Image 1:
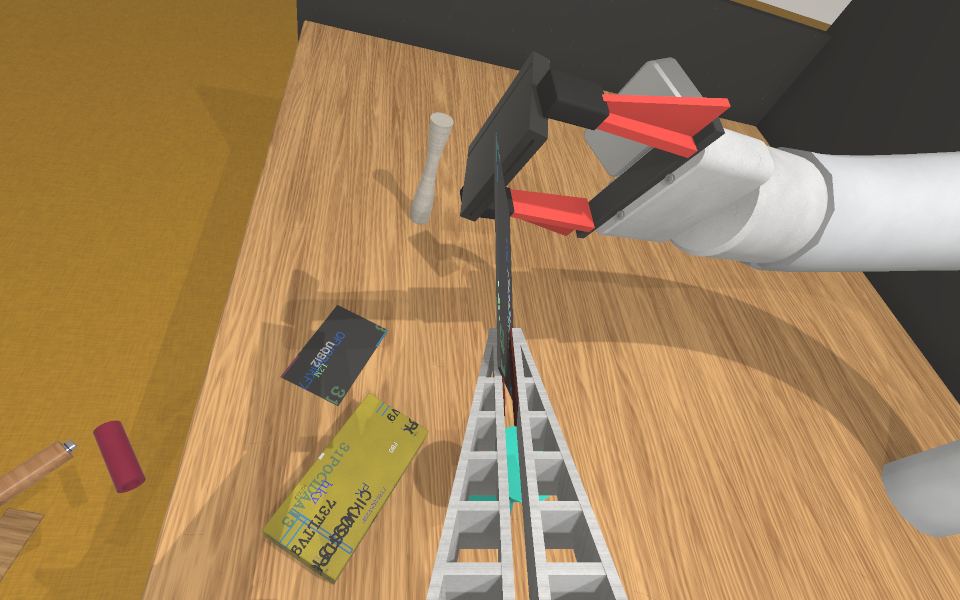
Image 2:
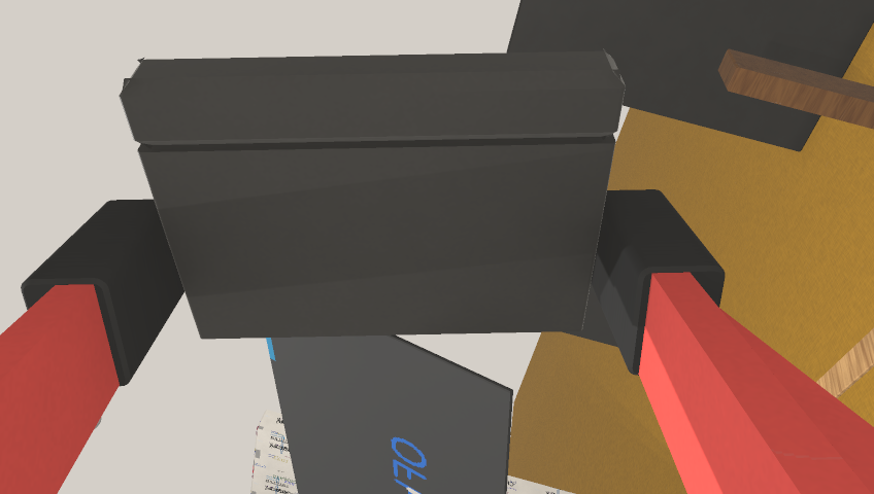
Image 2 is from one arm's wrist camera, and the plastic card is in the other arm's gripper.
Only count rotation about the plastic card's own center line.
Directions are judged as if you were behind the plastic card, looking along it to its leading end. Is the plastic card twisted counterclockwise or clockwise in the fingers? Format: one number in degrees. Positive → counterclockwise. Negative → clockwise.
8.6
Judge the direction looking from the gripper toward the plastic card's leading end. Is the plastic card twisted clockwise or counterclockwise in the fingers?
Counterclockwise
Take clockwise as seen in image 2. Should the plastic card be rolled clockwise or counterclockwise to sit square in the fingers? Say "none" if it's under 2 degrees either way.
Counterclockwise
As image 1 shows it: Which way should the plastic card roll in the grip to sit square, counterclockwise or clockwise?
Clockwise
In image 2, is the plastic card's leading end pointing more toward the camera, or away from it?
Toward
